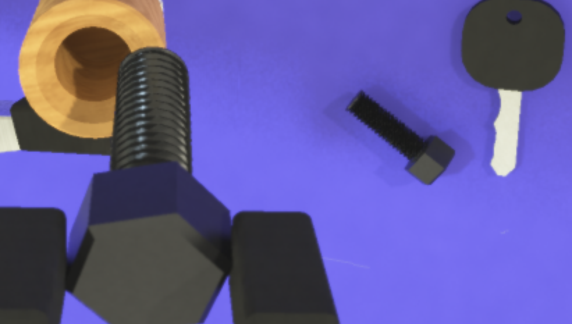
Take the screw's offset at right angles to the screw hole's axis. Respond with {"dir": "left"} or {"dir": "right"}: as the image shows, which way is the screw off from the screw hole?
{"dir": "right"}
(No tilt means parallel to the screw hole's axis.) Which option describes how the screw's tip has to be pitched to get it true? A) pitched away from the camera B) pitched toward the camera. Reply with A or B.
A
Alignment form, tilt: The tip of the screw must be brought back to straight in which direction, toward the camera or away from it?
The tip must be brought back 14° away from the camera.
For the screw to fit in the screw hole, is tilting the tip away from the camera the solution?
Yes
